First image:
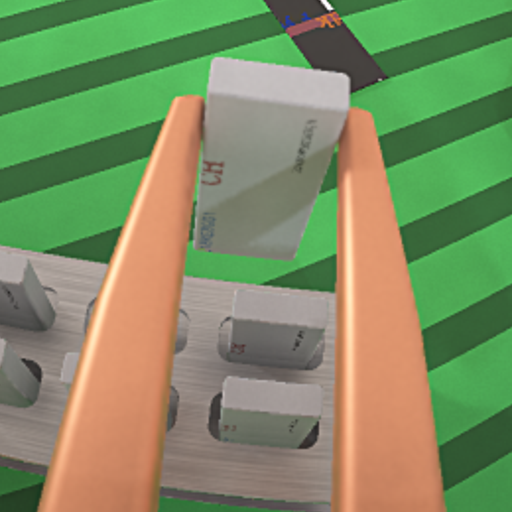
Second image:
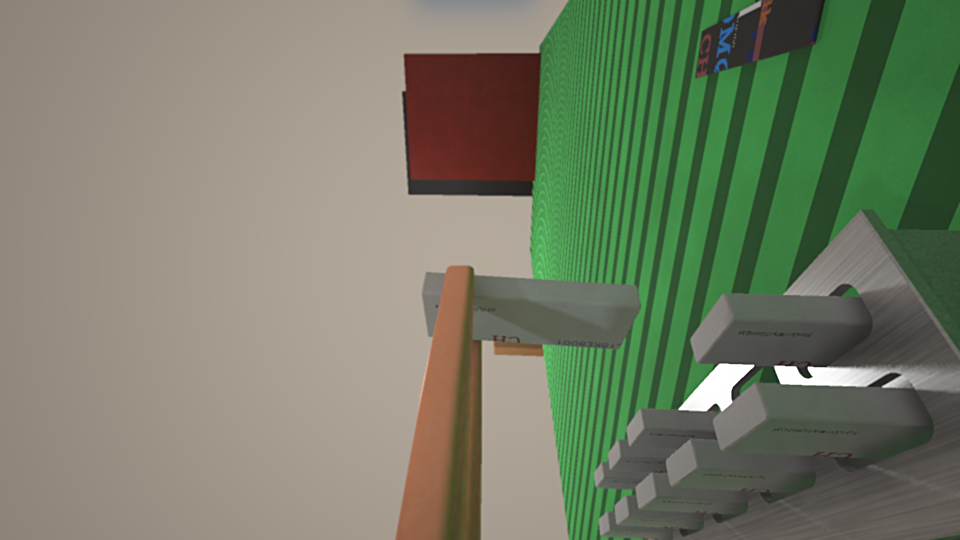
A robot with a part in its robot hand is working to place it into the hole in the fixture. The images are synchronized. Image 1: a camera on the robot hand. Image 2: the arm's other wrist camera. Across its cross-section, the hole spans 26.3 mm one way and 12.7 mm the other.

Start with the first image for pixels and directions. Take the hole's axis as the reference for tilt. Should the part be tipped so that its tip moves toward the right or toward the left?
Its tip should move toward the right.

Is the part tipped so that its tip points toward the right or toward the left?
Its tip points toward the left.

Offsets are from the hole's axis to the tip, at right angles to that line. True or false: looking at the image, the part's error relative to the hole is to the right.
True

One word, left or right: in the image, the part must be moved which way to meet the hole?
left

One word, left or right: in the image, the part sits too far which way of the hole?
right

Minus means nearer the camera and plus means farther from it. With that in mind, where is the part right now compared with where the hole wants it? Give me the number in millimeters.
+3.5 mm

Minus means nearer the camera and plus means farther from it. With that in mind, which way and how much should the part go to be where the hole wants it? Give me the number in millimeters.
-3.5 mm
